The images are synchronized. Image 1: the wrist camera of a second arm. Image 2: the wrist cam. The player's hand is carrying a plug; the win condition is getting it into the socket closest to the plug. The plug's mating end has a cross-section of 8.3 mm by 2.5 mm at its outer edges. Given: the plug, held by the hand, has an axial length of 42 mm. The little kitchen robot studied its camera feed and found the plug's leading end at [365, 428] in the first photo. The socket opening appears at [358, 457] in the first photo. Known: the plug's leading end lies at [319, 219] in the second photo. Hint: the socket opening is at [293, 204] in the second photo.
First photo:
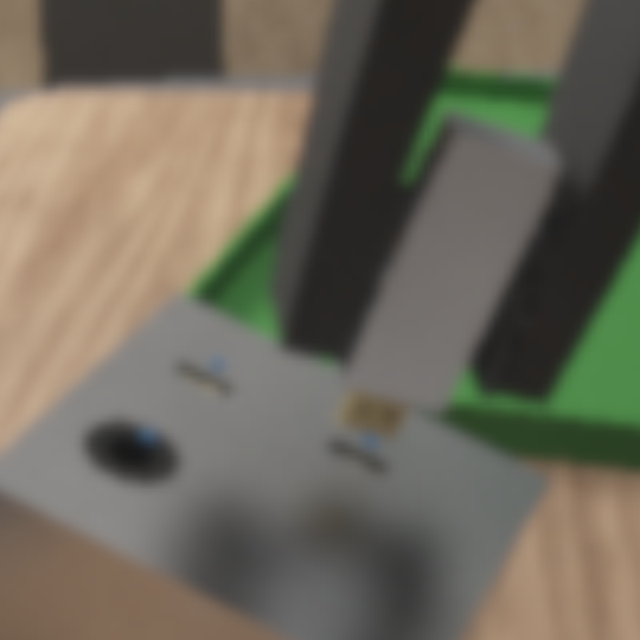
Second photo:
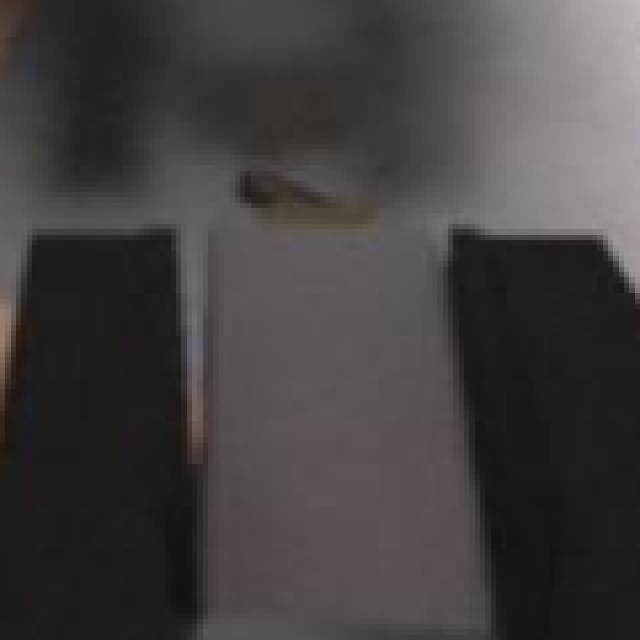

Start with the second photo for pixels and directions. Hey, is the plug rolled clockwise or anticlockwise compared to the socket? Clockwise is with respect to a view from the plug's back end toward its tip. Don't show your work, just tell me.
Anticlockwise
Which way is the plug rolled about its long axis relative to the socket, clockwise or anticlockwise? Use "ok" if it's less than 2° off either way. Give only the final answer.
Anticlockwise
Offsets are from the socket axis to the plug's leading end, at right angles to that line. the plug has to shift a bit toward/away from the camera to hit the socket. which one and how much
away, 1.6 mm
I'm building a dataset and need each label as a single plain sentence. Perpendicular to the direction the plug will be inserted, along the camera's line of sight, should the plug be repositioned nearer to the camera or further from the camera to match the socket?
It should be repositioned further from the camera.
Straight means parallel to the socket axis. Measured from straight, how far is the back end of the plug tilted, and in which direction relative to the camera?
4°, away from the camera
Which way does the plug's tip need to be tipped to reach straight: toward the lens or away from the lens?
Away from the lens, by 4°.
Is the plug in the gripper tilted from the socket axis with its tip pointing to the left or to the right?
Right
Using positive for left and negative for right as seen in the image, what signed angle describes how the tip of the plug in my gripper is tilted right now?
-6°
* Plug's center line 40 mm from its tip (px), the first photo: [495, 155]
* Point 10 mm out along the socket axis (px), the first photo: [382, 396]
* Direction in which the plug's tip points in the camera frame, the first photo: [-0.44, 0.76, 0.48]
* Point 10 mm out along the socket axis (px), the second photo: [308, 275]
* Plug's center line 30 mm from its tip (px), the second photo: [333, 519]
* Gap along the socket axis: 5.9 mm
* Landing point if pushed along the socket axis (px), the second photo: [310, 180]
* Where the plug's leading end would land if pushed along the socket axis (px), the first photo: [351, 464]
